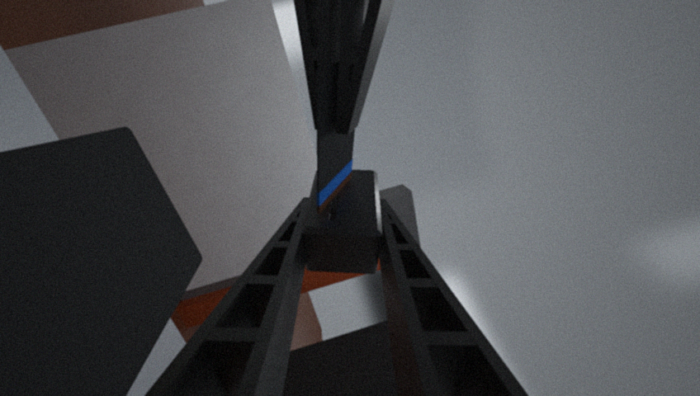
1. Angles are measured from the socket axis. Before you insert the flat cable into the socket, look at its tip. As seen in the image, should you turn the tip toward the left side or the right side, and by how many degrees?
The right side, 3 degrees
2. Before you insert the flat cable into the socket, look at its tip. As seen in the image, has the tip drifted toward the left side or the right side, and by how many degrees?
The left side, 3 degrees
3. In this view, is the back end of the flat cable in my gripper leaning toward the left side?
No
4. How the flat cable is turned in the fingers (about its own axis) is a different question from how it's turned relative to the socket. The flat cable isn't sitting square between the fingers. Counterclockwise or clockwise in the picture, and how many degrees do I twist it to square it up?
Counterclockwise, 10°
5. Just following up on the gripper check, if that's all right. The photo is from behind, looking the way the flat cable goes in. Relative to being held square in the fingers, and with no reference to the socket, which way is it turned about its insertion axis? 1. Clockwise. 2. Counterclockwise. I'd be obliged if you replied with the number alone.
1
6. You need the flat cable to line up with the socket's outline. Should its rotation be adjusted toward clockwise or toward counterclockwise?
It should be adjusted toward counterclockwise.
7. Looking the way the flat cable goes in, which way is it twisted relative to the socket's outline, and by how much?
Clockwise, 24°
